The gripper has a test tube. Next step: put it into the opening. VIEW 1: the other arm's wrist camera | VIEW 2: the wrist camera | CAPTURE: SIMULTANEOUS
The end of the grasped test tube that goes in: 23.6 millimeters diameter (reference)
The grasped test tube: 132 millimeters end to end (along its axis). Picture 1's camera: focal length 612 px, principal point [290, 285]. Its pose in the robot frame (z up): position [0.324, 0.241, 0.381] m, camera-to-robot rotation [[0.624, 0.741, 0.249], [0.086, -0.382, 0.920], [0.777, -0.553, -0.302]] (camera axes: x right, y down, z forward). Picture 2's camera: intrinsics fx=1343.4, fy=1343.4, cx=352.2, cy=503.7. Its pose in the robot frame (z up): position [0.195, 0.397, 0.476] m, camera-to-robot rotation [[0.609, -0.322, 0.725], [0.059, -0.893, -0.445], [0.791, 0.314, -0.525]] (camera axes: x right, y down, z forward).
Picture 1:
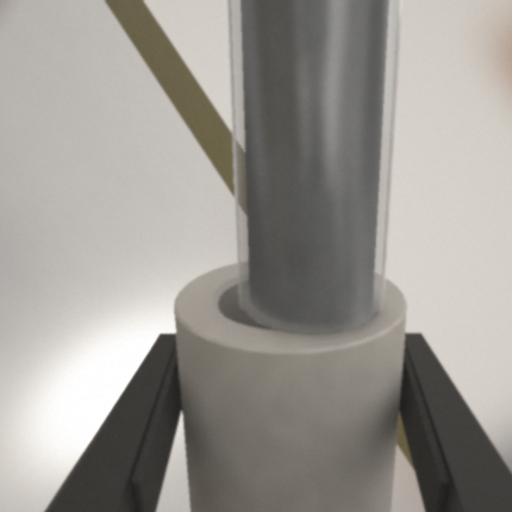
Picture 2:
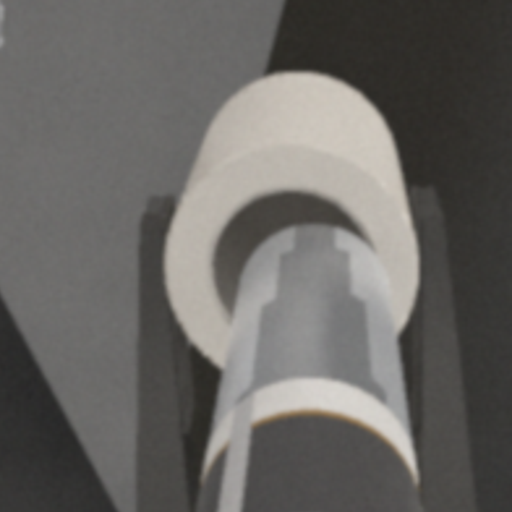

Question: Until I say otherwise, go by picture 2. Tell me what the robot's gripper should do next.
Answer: Shift the test tube 0.4 cm to the left and 0.4 cm toward the viewer. Then slide it straight in.
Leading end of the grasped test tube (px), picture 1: [311, 304]
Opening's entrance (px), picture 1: [290, 295]
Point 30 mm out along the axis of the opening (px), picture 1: [290, 114]
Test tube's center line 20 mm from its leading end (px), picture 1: [312, 184]
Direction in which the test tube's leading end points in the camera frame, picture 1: [0.00, 0.92, 0.38]
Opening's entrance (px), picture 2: [291, 272]
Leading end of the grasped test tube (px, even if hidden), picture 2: [314, 297]
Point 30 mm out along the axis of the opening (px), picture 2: [286, 337]
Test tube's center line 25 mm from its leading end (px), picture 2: [313, 352]
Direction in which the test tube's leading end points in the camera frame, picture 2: [-0.02, -0.45, 0.89]
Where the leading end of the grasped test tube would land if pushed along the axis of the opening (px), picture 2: [314, 296]
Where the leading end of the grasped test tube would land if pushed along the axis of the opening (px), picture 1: [311, 305]
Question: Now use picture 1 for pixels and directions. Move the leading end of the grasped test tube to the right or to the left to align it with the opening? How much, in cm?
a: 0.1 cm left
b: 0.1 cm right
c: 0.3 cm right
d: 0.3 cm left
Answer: d
